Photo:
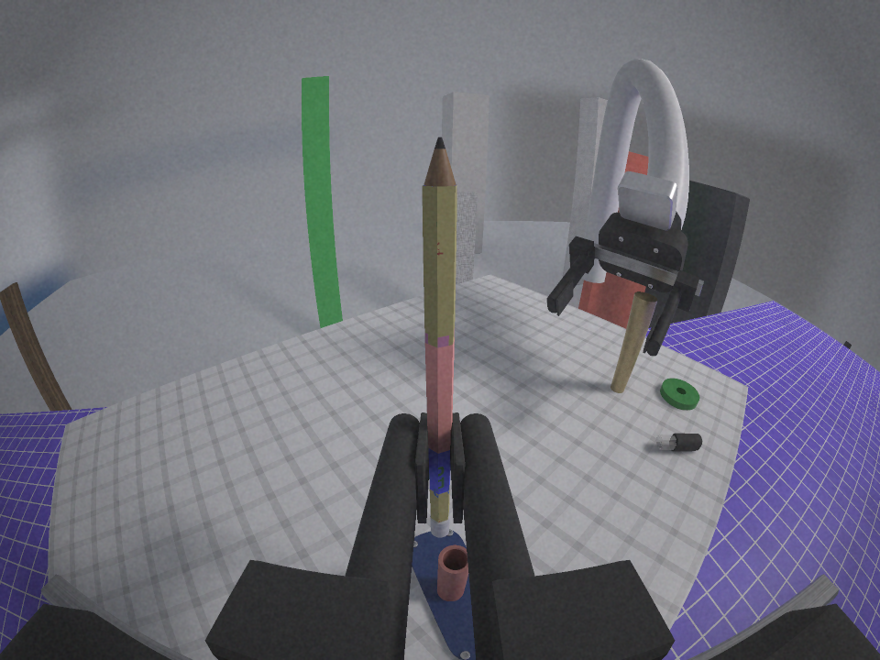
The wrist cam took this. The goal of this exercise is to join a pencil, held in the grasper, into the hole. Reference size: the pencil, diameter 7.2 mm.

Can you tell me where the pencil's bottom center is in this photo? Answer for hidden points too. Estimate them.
[439, 530]
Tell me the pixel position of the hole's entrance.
[455, 559]
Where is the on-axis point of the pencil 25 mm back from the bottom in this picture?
[439, 497]
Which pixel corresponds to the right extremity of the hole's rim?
[467, 559]
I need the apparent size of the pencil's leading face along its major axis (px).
13
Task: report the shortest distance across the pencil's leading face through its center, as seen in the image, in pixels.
11
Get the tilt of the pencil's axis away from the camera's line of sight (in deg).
28
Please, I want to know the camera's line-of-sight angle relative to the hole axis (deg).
24
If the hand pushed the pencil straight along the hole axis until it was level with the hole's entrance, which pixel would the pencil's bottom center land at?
[439, 552]
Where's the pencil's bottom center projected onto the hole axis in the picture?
[458, 538]
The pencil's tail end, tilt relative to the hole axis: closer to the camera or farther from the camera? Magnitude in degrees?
0°
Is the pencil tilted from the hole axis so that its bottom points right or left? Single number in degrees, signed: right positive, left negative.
1
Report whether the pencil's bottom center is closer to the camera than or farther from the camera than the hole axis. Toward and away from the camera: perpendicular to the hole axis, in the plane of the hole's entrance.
farther
